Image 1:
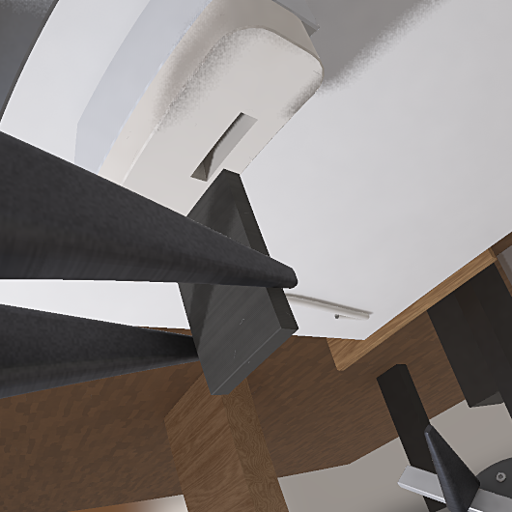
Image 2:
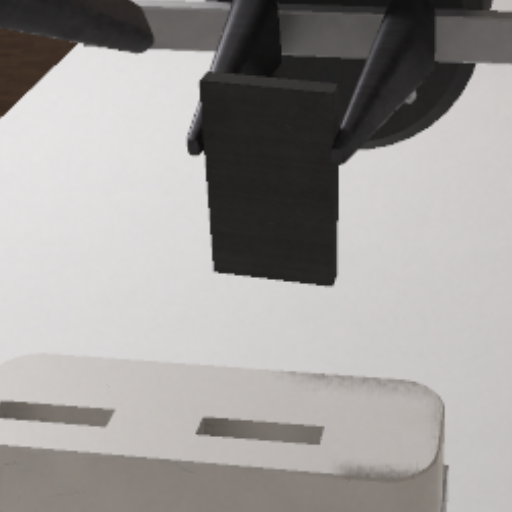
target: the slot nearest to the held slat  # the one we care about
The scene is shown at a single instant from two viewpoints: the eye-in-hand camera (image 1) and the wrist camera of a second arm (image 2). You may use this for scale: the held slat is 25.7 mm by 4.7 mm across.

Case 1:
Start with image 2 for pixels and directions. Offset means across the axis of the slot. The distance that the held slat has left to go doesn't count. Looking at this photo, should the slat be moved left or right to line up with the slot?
It should be moved left.

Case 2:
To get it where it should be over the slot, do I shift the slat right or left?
left

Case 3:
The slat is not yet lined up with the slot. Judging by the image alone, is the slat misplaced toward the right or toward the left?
Toward the right

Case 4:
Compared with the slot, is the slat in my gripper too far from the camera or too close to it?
It's too far from the camera.

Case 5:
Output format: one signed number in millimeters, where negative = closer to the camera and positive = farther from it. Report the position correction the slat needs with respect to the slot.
-12.6

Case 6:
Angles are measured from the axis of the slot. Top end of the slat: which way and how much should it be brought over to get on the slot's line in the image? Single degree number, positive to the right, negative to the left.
-2°

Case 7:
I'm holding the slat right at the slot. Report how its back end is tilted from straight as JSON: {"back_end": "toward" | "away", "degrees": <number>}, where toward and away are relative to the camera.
{"back_end": "toward", "degrees": 3}

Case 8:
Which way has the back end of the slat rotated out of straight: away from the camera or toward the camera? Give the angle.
Toward the camera, 3°

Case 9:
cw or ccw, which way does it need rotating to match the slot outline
ccw

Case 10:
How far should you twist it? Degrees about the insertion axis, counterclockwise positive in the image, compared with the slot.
+2
